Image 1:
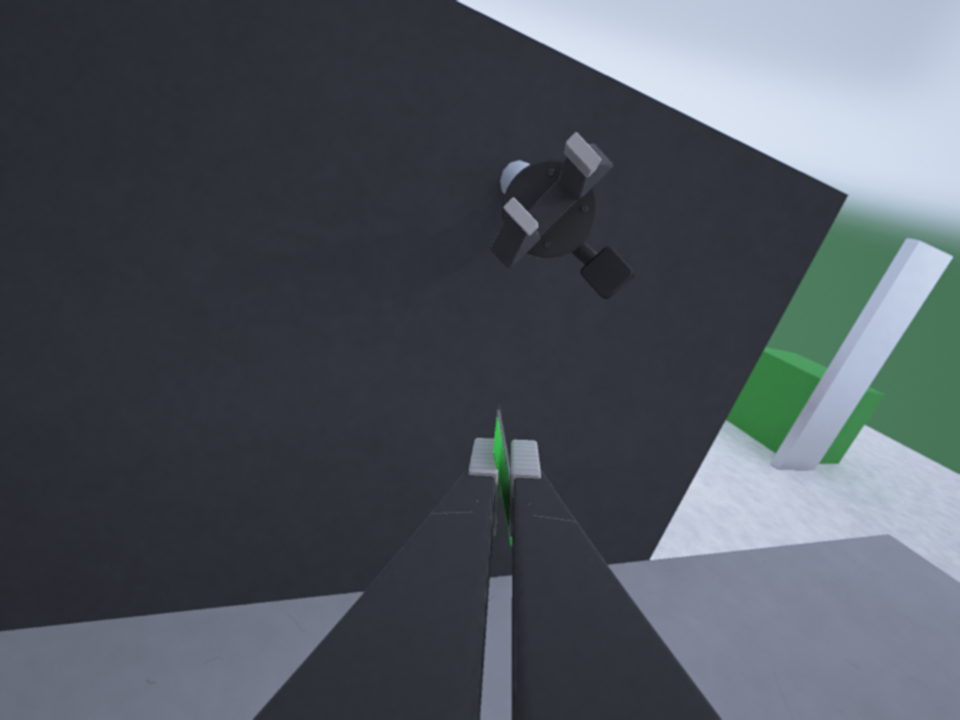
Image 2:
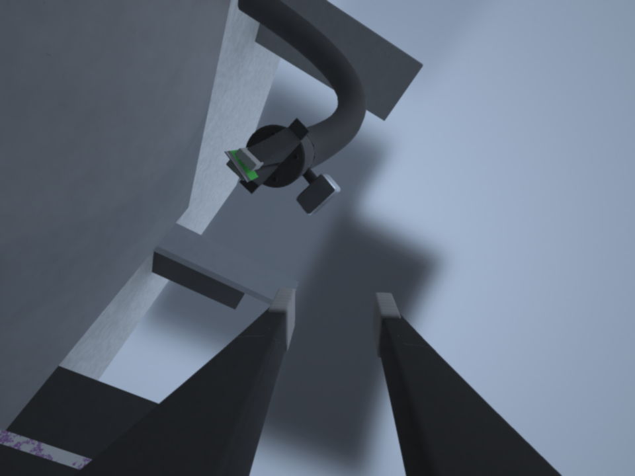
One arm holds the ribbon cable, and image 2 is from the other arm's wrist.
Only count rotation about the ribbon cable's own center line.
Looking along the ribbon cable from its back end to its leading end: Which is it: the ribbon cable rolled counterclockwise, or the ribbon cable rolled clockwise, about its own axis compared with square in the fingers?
counterclockwise
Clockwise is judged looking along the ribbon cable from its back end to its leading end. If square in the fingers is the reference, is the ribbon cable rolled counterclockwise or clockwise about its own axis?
counterclockwise
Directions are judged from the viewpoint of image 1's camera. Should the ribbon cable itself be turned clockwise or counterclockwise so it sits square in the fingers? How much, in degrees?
clockwise, 11°
